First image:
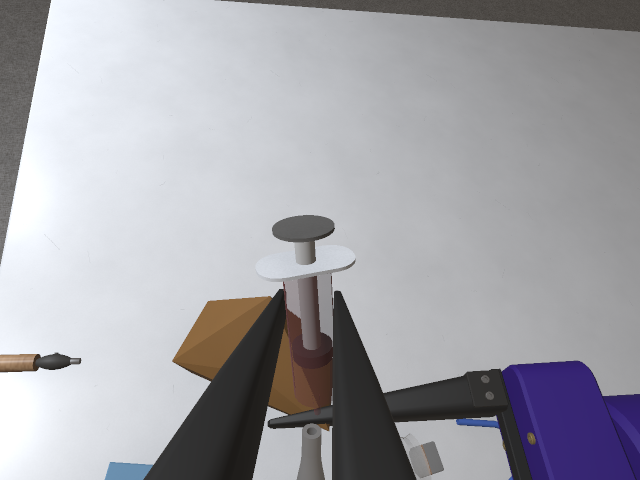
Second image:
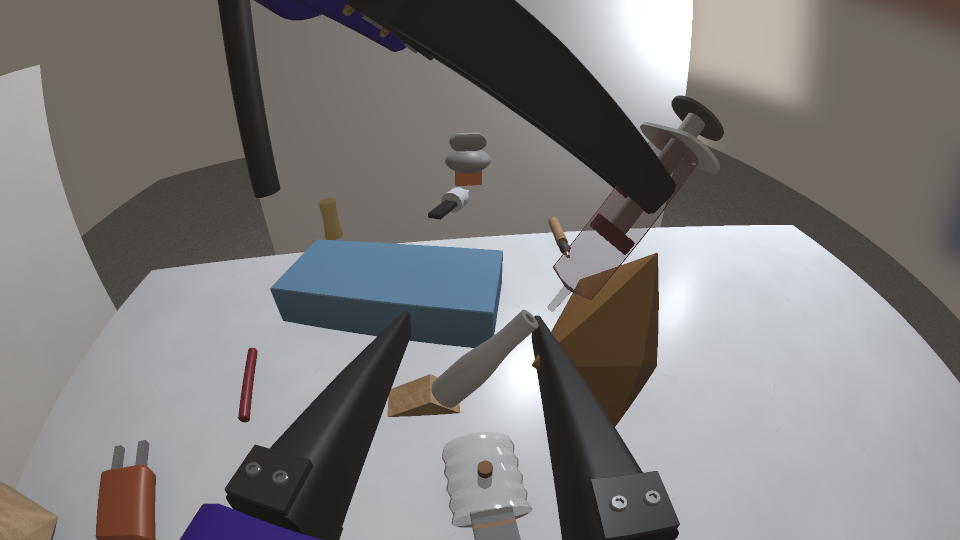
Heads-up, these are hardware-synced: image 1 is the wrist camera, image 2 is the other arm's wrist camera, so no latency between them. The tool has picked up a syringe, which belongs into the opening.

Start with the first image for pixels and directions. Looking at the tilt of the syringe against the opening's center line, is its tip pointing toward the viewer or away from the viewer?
away
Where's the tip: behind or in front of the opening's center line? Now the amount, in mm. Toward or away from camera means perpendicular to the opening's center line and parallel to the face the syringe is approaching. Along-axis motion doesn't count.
1.9 mm behind
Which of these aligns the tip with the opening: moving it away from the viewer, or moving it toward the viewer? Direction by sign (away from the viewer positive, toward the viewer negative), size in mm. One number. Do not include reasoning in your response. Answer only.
-1.9
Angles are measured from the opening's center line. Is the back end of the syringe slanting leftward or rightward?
It slants leftward.
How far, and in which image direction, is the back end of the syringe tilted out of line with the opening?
4° to the left
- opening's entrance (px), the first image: (311, 431)
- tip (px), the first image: (317, 412)
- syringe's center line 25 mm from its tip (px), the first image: (314, 373)
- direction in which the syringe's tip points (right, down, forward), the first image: [0.05, 0.91, 0.40]
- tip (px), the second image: (549, 309)
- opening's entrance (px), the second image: (530, 318)
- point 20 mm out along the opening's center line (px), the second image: (564, 286)
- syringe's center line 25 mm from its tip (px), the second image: (589, 261)
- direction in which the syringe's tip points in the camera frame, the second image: [-0.57, 0.76, 0.31]
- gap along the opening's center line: 9.5 mm
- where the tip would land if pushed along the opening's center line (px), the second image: (533, 324)
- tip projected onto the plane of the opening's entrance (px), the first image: (317, 428)
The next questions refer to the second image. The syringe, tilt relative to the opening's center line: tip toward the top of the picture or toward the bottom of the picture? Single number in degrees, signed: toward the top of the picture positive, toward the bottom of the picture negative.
-6
